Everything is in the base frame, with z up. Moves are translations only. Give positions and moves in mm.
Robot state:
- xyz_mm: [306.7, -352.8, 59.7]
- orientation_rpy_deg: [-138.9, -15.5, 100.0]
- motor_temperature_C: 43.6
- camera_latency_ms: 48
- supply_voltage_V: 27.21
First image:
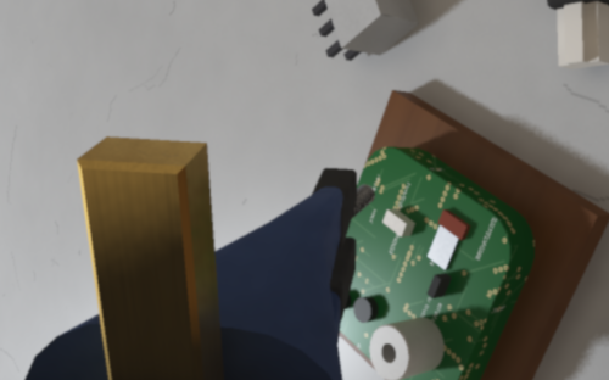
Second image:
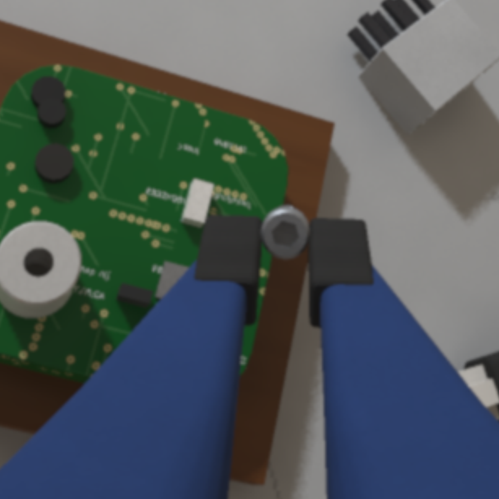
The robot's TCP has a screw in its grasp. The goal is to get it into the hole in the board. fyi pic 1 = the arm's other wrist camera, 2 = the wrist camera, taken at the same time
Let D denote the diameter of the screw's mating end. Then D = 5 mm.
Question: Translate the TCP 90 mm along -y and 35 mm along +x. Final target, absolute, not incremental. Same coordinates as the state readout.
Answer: [341.7, -442.8, 59.7]
